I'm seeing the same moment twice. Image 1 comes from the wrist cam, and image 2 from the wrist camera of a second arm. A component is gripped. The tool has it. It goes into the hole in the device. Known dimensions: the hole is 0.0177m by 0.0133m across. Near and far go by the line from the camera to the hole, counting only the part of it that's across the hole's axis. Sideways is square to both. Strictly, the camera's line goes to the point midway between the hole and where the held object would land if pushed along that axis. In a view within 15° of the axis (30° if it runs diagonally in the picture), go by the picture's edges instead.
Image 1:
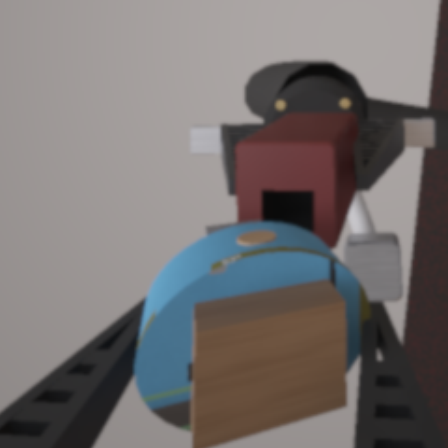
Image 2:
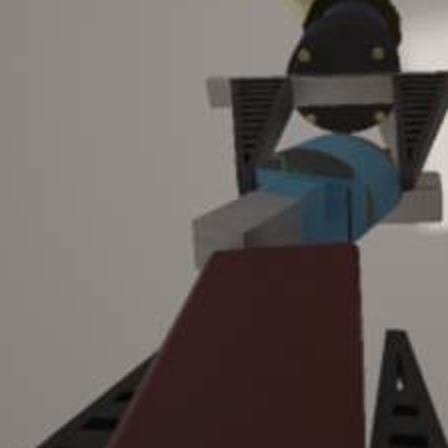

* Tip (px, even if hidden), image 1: [232, 242]
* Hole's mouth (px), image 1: [287, 210]
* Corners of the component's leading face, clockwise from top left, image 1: [206, 226], [258, 219], [258, 258], [205, 266]
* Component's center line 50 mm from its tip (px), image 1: [257, 317]
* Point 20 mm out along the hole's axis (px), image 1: [267, 238]
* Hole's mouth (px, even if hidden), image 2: [291, 292]
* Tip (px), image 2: [218, 251]
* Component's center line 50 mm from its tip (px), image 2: [331, 185]
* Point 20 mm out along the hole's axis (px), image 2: [301, 244]
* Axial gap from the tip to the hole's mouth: 4.6 mm
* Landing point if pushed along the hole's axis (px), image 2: [212, 263]
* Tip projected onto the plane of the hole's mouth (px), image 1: [238, 236]
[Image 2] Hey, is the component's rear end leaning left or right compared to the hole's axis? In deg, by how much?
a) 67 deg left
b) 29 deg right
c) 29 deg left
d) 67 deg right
b
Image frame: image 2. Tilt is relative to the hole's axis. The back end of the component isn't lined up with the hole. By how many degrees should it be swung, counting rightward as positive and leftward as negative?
-29°
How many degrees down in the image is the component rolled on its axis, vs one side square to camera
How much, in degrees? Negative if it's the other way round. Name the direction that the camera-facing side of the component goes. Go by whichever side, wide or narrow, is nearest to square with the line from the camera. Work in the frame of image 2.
+32
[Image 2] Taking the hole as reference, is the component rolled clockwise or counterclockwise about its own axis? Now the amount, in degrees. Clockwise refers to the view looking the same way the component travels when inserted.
Clockwise, 1 deg
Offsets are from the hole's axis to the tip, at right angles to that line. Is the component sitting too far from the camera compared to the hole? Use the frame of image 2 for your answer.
No
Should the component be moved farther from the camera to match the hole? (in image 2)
Yes
